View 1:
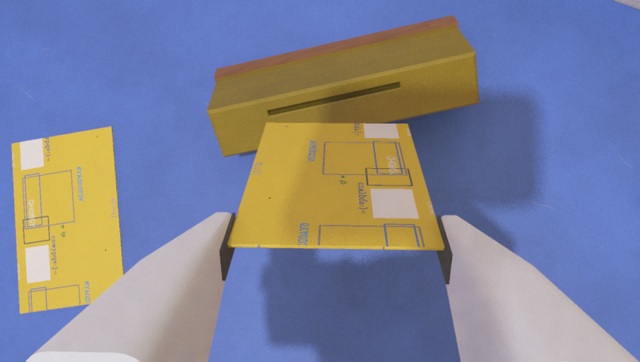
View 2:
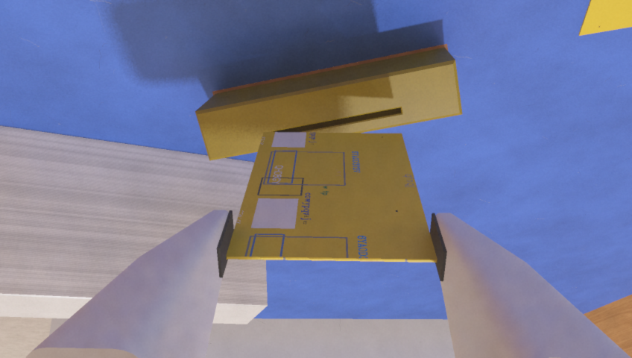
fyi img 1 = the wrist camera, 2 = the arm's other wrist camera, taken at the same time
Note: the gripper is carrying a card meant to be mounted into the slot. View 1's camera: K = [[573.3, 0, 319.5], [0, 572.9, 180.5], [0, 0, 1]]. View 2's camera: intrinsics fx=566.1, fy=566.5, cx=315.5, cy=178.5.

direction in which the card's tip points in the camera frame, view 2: [0.03, -0.45, 0.89]
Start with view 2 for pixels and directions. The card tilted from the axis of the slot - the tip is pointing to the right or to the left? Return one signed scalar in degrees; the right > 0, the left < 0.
-4
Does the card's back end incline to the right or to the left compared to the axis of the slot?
right
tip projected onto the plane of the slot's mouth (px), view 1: (334, 102)
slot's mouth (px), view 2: (336, 122)
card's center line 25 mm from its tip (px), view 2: (332, 160)
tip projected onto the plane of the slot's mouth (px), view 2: (335, 120)
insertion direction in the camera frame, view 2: [0.09, -0.36, 0.93]
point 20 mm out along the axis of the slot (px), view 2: (333, 136)
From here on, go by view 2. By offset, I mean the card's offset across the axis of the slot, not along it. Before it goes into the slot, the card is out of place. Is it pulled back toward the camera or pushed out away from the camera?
Pulled back
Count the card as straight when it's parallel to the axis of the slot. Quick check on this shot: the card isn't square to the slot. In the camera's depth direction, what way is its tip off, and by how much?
Toward the camera, 5°
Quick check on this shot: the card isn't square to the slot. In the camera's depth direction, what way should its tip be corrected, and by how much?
Away from the camera, 5°
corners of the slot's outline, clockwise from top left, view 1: (267, 111), (399, 82), (400, 87), (269, 116)
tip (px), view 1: (336, 124)
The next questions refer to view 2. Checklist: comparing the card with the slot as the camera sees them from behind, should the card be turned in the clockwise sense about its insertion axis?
No
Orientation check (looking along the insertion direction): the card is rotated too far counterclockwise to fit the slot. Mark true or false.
False
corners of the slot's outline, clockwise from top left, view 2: (272, 131), (400, 107), (401, 113), (273, 137)
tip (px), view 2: (332, 133)
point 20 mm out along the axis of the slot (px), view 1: (336, 121)
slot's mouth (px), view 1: (333, 99)
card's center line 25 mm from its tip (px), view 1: (336, 150)
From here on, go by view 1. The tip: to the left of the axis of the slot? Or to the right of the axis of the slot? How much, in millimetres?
0.2 mm right
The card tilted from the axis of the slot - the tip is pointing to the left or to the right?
right
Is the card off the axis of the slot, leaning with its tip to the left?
no
